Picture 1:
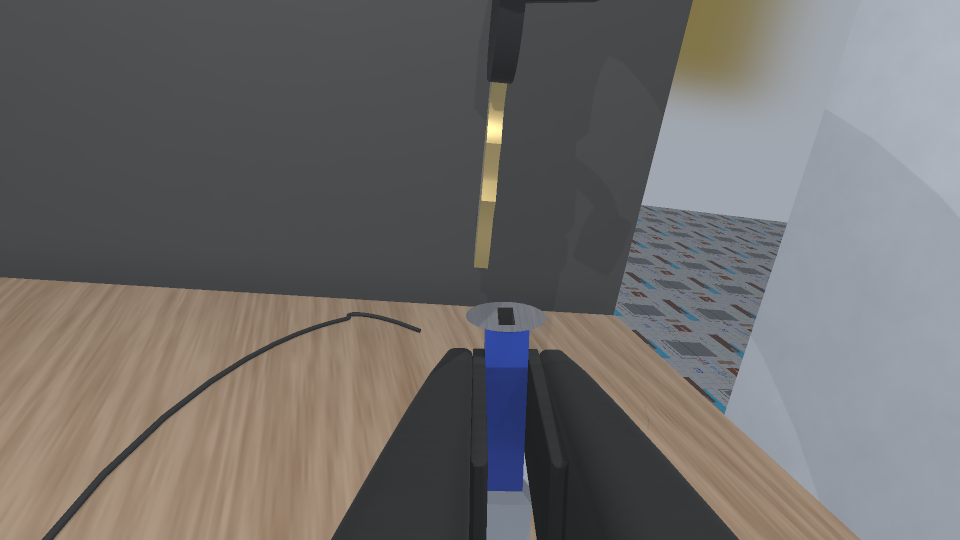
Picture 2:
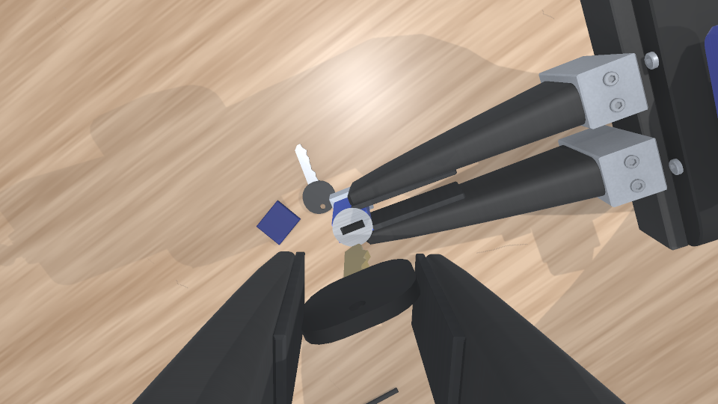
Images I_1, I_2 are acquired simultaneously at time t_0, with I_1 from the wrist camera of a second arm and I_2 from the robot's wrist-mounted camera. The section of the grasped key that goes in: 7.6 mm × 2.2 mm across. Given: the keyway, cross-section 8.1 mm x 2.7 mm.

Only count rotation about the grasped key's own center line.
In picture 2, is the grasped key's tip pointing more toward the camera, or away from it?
away
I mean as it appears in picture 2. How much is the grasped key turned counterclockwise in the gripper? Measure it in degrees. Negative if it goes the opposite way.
+25
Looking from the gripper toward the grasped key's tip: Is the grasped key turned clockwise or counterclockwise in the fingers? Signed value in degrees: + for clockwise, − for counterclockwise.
-25
